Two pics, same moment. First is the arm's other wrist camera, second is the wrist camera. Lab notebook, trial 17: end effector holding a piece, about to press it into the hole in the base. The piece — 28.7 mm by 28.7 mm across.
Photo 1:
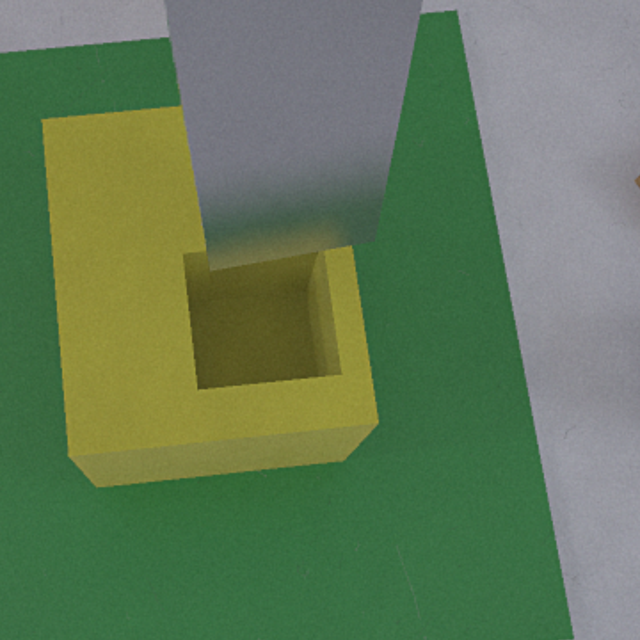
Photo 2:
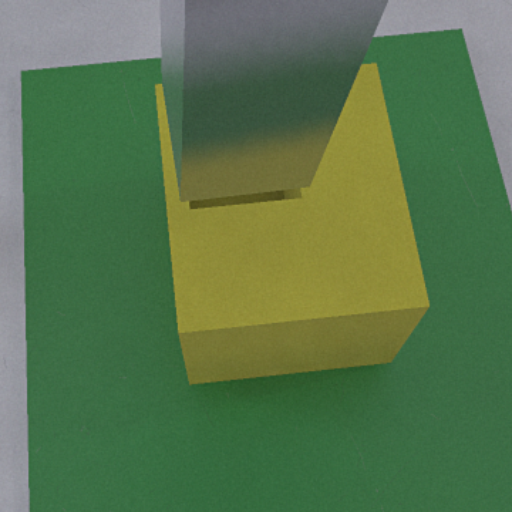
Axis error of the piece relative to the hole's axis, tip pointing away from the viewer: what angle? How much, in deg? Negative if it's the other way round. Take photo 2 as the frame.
6

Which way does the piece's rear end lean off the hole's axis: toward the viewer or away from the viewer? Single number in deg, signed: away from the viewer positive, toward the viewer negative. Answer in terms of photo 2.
-6

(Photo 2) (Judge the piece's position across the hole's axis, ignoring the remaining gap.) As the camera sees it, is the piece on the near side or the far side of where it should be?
the near side

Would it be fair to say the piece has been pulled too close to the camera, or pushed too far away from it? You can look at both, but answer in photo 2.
pulled

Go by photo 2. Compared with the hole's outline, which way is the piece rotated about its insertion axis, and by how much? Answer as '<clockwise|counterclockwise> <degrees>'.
counterclockwise 3

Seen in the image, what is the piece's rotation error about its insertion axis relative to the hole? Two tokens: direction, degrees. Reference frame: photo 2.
anticlockwise 3
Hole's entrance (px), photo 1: (261, 313)
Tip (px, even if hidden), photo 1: (277, 187)
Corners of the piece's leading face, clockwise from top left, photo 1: (190, 137), (337, 110), (368, 240), (214, 268)
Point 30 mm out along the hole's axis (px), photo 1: (271, 256)
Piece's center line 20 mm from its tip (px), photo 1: (276, 116)
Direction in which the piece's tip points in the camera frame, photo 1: [0.07, 0.30, 0.95]
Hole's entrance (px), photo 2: (239, 155)
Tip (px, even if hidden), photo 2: (234, 136)
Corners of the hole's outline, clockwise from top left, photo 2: (179, 114), (286, 104), (302, 198), (189, 209)
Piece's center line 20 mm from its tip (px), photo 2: (243, 85)
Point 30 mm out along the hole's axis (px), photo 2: (240, 79)
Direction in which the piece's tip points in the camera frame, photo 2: [-0.07, 0.23, 0.97]
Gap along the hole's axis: 28.0 mm
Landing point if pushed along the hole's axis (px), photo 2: (234, 201)
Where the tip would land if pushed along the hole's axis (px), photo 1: (266, 249)
